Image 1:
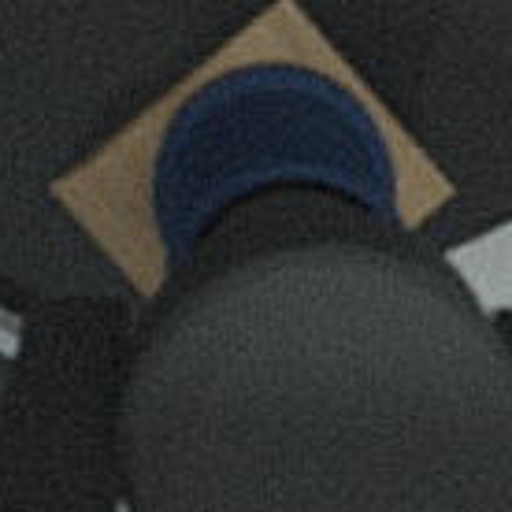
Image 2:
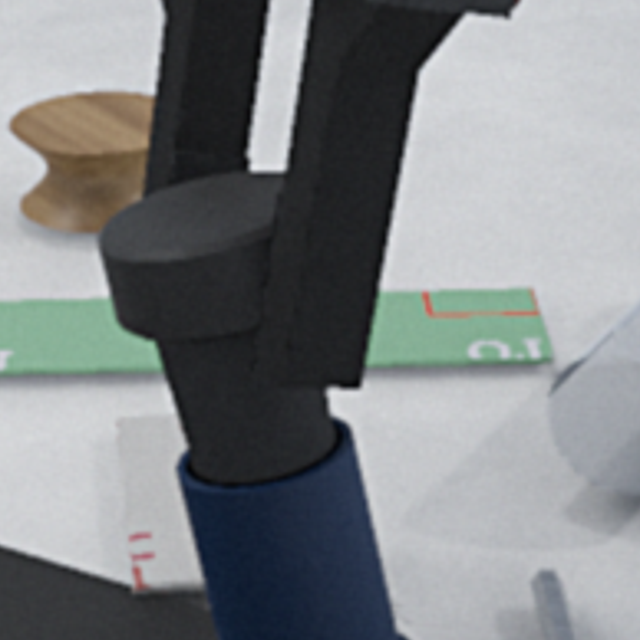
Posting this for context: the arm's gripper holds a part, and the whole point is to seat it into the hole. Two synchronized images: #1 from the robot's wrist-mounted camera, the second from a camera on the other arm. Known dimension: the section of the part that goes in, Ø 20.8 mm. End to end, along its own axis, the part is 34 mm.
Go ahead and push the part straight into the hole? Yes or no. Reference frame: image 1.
Yes. It's lined up and straight, so guide it straight in.
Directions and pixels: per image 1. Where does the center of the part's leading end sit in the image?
(295, 293)
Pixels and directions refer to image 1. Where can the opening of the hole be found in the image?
(293, 292)
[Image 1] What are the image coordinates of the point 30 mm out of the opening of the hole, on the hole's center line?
(320, 432)
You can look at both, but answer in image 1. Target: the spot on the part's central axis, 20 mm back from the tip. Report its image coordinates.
(311, 379)
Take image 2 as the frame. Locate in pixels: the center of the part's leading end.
(263, 449)
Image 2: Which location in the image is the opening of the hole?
(264, 450)
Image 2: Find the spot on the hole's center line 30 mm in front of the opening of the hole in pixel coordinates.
(214, 239)
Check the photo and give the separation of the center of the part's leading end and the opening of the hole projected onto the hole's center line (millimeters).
0.2
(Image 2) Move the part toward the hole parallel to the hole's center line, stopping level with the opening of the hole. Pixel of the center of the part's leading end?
(263, 450)
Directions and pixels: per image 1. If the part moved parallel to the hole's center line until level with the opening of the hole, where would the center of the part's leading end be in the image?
(295, 293)
